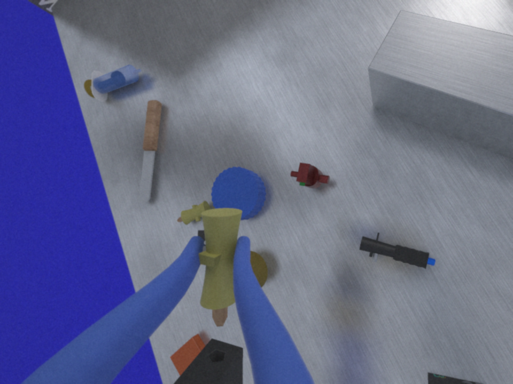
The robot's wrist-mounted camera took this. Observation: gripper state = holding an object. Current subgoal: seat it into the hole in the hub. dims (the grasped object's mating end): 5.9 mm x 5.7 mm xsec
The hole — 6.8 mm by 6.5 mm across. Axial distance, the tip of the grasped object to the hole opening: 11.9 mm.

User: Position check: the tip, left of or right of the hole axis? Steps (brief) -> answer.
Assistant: Tip at [219, 324], hole at [216, 355]
Gap along the axis ≈ 11.9 mm
Pushed straight in, it lands at [220, 351]
Its miss has a component of 3.2 px right
Scale that way ≈ 2.6 px/mm
Offset = 3.2 / 2.6 = 1.2 mm
Answer: right

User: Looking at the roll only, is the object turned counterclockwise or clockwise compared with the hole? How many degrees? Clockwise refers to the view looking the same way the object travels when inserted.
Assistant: clockwise, 6°

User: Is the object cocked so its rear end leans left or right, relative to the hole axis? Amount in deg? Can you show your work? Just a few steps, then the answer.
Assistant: Tip at [219, 324]
30 mm back along its center line: [221, 249]
If it were straight, that would be at [218, 250]
The difference has a component of 2.7 px right
At about 2.72 px/mm, that's 2.7 / 2.72 = 1.0 mm
Its rear end leans asin(1.0 / 30) = 2° that way, so its tip points left
Answer: right, 2°

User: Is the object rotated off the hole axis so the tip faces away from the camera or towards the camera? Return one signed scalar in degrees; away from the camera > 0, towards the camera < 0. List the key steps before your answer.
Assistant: If it were straight, the object would be seen about 56° from end-on
It's seen about 58° from end-on
Its rear end leans 58 - 56 = 2° away from the camera, so its tip points towards the camera
Answer: -2

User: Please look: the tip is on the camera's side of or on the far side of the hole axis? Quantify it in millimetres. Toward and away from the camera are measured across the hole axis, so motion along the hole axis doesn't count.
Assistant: far side, 2.1 mm

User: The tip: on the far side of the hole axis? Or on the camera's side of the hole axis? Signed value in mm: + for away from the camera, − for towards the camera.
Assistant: 2.1

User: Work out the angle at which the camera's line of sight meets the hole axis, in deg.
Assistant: 51°

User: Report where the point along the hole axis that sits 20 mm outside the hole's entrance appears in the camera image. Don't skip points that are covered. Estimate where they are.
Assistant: [216, 308]

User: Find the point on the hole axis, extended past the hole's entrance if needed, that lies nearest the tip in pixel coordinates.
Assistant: [216, 327]
